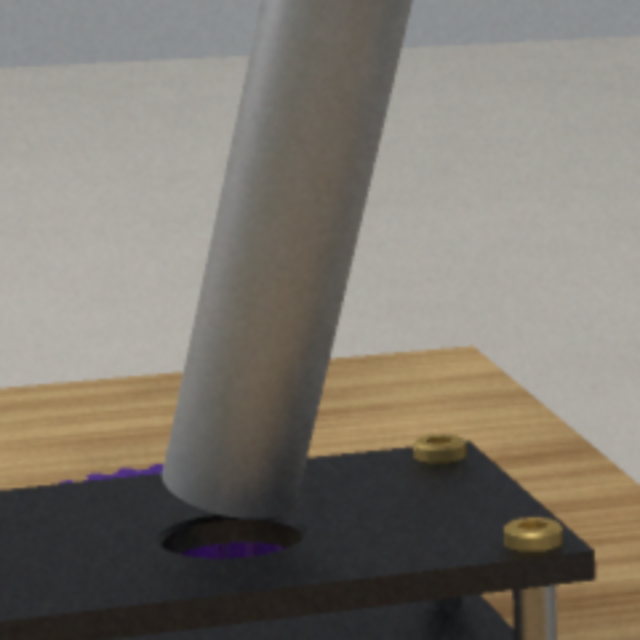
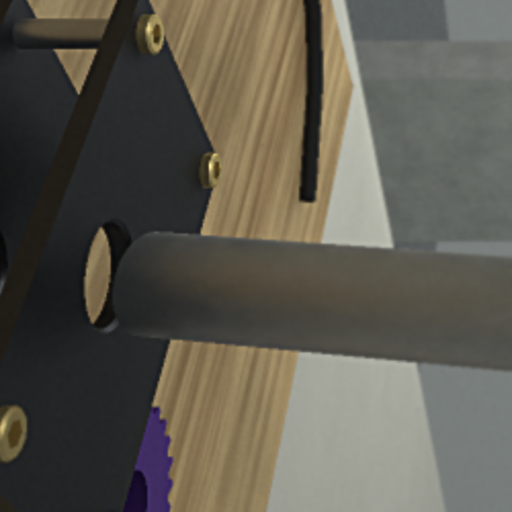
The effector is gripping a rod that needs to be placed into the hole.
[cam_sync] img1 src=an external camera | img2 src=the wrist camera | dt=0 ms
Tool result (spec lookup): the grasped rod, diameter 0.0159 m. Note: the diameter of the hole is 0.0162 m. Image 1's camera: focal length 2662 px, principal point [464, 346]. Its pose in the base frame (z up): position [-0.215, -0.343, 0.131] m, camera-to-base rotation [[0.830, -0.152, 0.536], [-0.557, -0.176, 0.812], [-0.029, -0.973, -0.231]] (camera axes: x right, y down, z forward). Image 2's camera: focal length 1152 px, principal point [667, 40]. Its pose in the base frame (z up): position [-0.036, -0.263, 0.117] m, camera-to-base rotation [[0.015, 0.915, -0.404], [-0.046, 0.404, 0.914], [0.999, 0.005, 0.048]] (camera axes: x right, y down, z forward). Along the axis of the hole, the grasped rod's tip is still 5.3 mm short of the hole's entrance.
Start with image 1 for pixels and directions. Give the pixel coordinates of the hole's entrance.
[232, 535]
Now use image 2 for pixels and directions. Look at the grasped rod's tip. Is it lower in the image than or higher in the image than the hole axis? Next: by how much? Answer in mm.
1.3 mm lower
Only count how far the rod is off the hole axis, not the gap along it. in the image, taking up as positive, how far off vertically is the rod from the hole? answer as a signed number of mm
-1.3 mm
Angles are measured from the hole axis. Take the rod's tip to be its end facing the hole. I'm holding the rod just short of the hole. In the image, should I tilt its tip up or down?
Down
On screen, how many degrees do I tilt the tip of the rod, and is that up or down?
4°, down
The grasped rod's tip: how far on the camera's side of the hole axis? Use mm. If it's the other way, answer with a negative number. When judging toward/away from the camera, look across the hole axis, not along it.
-1.5
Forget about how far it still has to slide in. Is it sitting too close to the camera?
No
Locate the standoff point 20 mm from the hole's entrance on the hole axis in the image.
[242, 274]
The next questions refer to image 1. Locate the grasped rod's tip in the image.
[230, 486]
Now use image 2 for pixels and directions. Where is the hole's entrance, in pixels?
[110, 274]
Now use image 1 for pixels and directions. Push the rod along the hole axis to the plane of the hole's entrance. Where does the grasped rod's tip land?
[232, 529]
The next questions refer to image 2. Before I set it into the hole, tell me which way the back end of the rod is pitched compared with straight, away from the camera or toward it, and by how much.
Toward the camera by 17°
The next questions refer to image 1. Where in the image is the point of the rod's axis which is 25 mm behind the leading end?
[273, 288]
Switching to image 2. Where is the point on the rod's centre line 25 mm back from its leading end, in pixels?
[292, 295]
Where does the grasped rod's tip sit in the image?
[149, 283]
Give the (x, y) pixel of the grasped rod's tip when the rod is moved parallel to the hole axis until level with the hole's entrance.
[114, 283]
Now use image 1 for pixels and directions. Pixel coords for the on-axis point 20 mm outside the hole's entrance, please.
[223, 366]
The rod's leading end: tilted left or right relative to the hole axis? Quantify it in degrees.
14° left
